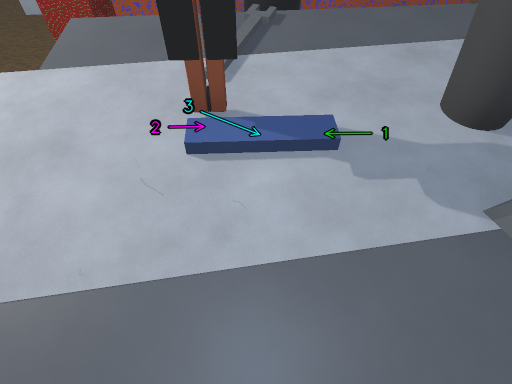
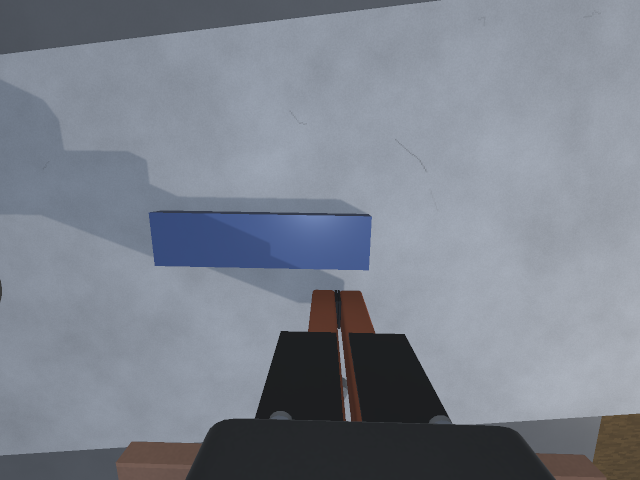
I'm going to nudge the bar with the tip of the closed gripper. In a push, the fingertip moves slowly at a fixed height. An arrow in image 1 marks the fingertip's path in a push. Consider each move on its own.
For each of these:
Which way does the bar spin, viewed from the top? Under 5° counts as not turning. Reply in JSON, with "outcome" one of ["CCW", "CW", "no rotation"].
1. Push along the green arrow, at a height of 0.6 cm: {"outcome": "no rotation"}
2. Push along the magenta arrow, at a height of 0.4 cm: {"outcome": "no rotation"}
